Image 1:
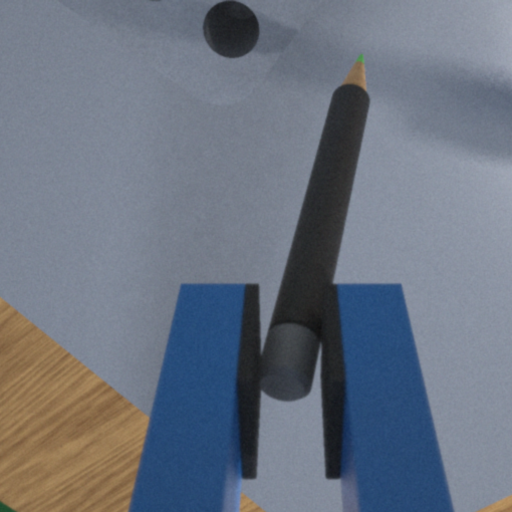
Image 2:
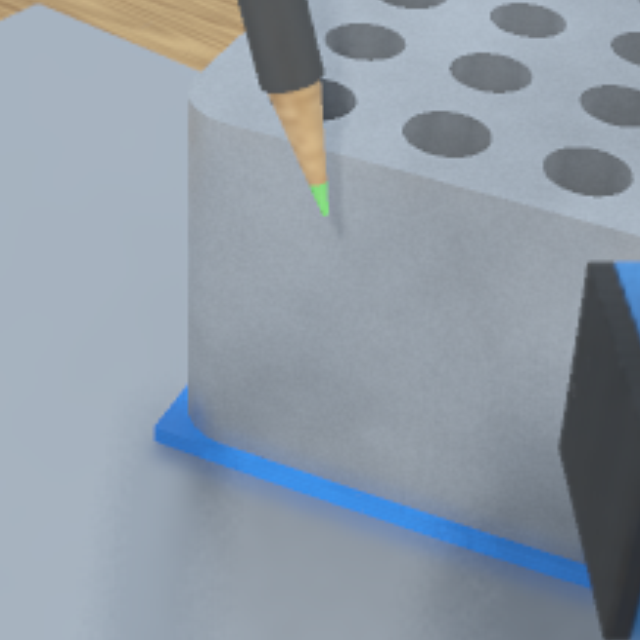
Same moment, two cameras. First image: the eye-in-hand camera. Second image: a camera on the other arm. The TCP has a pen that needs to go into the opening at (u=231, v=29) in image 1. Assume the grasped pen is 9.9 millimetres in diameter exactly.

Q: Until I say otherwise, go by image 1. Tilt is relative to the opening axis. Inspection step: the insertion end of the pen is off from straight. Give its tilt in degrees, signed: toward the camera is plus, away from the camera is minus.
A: 13.1°
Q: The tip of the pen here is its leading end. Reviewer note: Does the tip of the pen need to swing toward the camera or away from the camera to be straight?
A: The tip needs to swing 13.1° away from the camera.
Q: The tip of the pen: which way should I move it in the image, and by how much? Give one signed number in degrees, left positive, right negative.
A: 11.2°
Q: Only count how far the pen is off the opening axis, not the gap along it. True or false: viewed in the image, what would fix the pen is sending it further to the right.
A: False
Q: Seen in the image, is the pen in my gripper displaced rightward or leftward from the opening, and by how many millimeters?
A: Rightward, 35.7 mm
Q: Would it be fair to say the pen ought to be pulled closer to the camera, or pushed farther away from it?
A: pulled
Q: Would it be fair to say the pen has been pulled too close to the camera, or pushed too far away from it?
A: pushed
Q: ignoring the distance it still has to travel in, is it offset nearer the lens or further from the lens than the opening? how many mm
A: further from the lens, 7.9 mm
